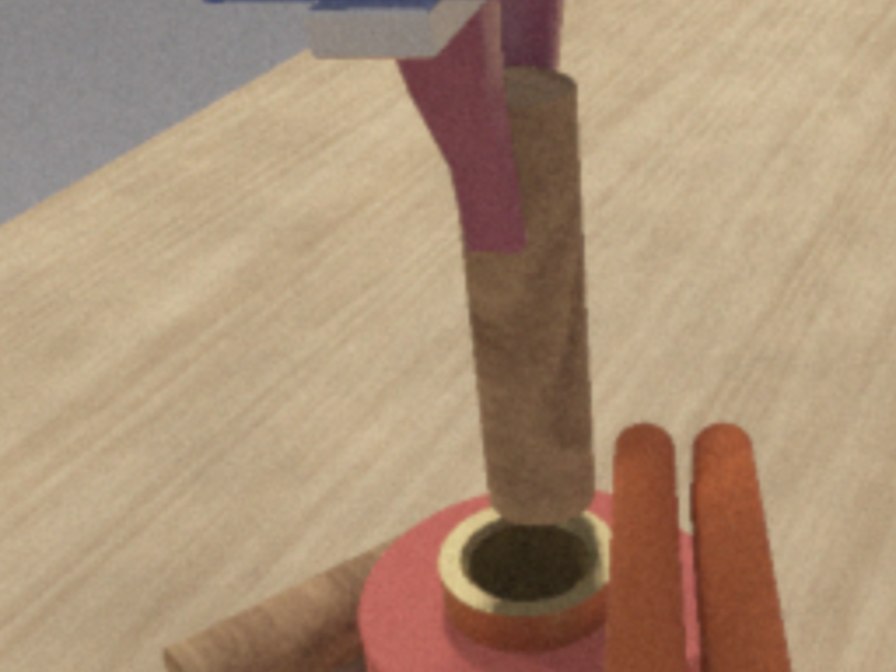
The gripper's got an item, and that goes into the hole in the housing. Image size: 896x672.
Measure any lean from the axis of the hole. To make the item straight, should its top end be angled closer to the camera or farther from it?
It should be angled closer to the camera.
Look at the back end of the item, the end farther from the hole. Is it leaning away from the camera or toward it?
Away
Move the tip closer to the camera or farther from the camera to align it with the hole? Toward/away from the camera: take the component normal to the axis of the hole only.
Closer
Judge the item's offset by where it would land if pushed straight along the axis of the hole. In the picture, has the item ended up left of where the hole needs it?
No
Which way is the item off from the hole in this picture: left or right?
right
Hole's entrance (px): (529, 555)
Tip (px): (542, 493)
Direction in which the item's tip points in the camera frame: [0.02, 0.81, 0.58]
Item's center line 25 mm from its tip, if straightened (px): (534, 386)
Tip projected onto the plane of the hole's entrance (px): (544, 523)
